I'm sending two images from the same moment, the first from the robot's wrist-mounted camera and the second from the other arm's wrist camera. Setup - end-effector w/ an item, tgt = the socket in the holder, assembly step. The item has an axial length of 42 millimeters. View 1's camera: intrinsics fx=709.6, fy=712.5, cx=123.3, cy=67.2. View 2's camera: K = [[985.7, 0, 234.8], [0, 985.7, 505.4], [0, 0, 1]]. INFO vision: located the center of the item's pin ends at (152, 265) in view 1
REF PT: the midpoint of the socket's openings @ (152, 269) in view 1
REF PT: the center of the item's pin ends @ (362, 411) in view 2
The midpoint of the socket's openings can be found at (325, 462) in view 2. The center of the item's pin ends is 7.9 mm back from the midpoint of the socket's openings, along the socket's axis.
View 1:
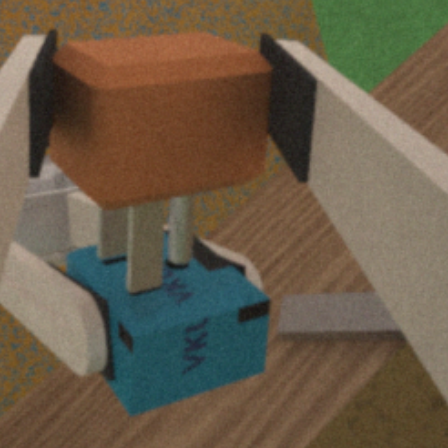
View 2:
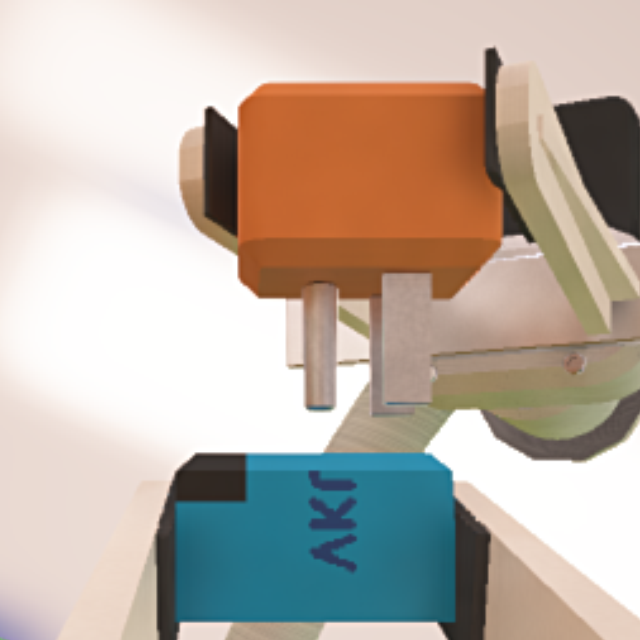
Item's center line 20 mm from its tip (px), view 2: (361, 269)
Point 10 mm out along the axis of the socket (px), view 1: (154, 225)

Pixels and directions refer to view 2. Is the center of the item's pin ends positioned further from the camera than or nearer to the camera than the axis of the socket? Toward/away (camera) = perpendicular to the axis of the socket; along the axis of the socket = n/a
Further
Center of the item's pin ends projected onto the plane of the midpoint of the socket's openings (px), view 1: (151, 303)
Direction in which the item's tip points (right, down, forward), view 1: [-0.02, 0.97, 0.25]
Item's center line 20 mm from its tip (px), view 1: (156, 166)
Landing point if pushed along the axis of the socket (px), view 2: (362, 468)
